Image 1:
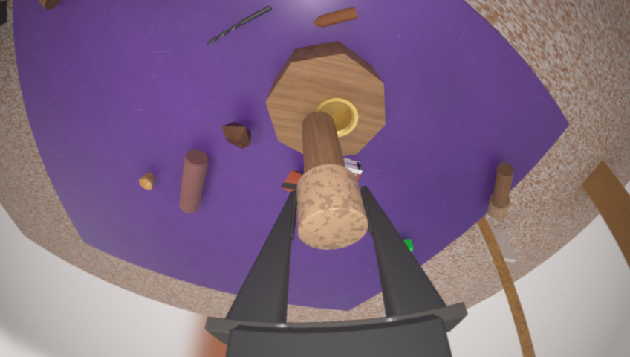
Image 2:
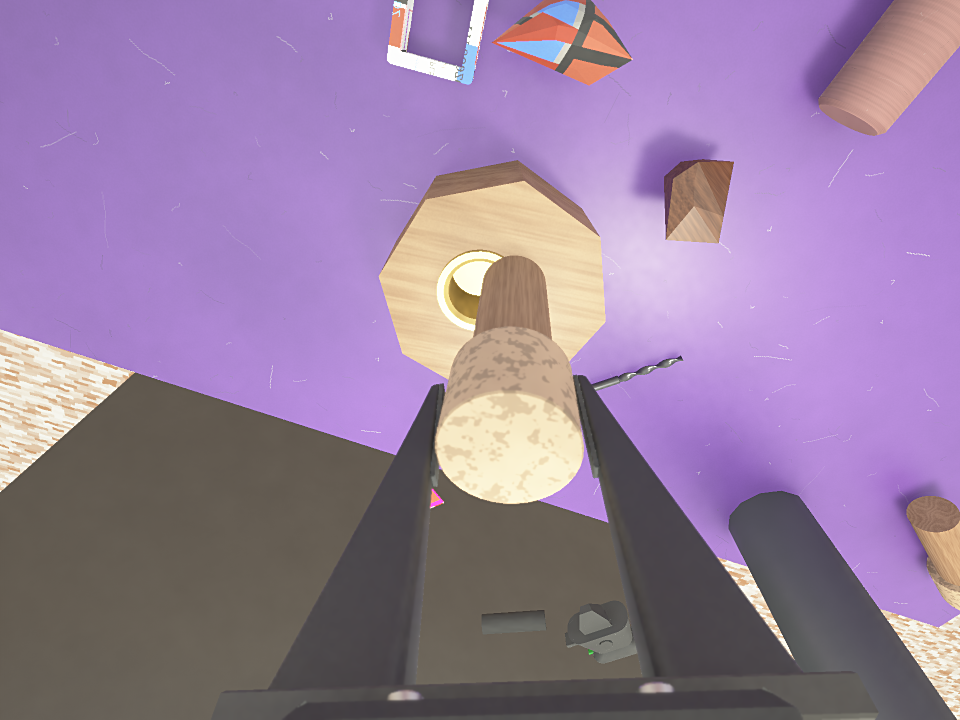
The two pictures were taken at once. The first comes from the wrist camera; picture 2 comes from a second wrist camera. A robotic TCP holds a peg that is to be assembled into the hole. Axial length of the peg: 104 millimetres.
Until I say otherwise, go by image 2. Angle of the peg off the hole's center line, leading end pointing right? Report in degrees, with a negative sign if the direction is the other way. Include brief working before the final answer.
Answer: Leading end at [514, 286]
50 mm back along its center line: [512, 343]
If it were straight, that would be at [520, 343]
The difference has a component of 8.8 px left
At about 2.95 px/mm, that's 8.8 / 2.95 = 3.0 mm
Its tail end leans asin(3.0 / 50) = 3° that way, so its leading end points right
So: 3

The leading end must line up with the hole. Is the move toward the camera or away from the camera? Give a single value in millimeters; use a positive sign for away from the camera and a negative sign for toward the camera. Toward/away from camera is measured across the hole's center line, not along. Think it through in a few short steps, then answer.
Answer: Image 2: leading end at [514, 286], hole at [479, 293]
Image 1: leading end at [318, 125], hole at [335, 118]
Let g be the gap along the axis, d the offset away from image 2's camera, and s the offset to the right in image 2
s ≈ 14.9 mm
In image 2 it looks -3.5 mm out along the axis: 0.4 g + 0.91 d - 0.08 s = -3.5
In image 1 it looks 3.5 mm out along the axis: 0.5 g - 0.86 d - 0.1 s = 3.5
Solving: g = 3.2 mm, d = -3.9 mm
So: 3.9
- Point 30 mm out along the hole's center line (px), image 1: [339, 138]
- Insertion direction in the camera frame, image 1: [-0.01, -0.69, 0.73]
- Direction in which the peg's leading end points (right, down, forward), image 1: [-0.07, -0.68, 0.73]
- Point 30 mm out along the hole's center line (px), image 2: [478, 324]
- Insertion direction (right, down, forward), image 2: [0.01, -0.52, 0.86]
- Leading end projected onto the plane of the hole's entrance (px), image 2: [513, 283]
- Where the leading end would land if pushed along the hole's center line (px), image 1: [318, 123]

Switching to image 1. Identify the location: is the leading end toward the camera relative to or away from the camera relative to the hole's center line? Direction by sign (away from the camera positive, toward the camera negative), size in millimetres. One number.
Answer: 3.2
